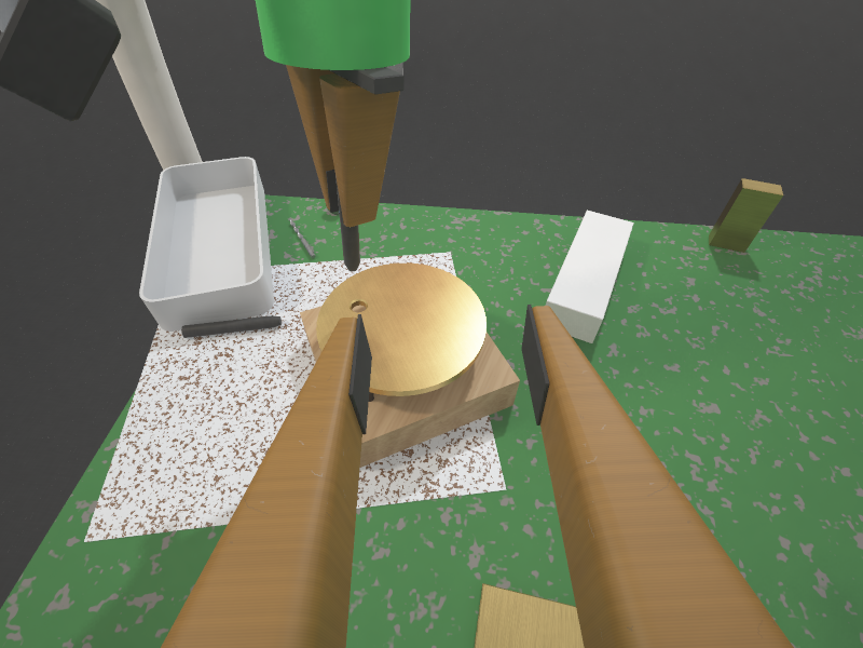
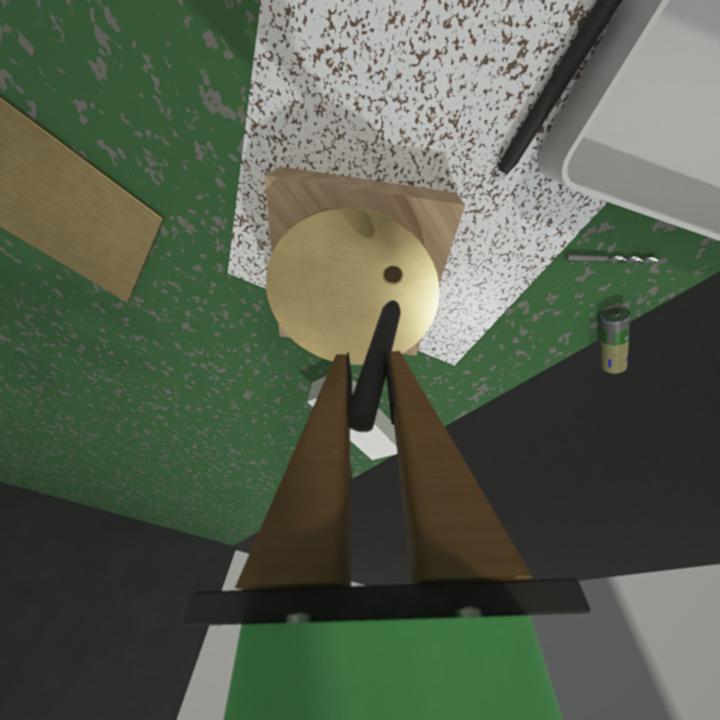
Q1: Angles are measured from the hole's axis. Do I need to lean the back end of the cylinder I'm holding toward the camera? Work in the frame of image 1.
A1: No.
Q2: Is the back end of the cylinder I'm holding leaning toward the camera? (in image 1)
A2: Yes.
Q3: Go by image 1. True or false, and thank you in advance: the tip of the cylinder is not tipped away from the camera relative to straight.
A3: False
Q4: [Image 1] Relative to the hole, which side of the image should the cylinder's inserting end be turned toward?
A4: Right
